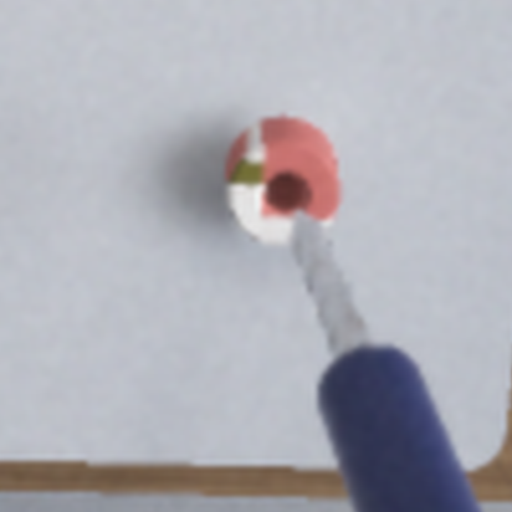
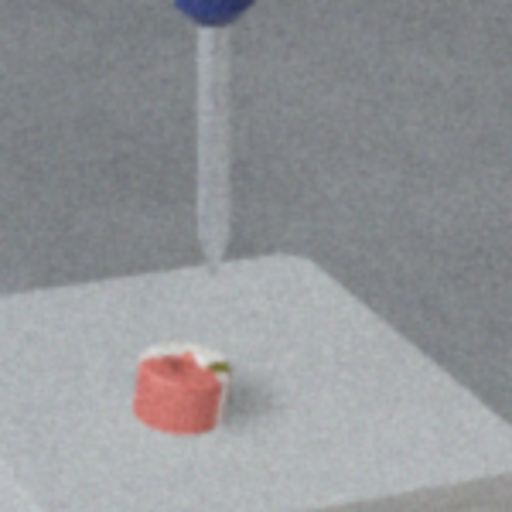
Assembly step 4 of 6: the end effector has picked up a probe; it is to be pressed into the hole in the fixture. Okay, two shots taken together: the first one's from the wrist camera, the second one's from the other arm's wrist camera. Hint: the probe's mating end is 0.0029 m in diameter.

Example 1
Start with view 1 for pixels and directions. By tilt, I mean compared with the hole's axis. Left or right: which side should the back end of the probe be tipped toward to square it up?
Left

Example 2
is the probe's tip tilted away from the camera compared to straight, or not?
no

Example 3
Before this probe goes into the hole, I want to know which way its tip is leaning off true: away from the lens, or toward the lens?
Toward the lens

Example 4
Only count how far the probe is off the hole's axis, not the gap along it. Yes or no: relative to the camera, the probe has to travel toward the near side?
No

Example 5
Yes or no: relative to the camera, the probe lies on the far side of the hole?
No

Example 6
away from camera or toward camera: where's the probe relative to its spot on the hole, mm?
toward camera, 3 mm

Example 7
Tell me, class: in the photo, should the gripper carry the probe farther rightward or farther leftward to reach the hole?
It should carry it farther leftward.

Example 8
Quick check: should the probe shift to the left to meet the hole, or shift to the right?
It should shift to the left.

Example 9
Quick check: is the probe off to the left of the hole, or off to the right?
It's off to the right.
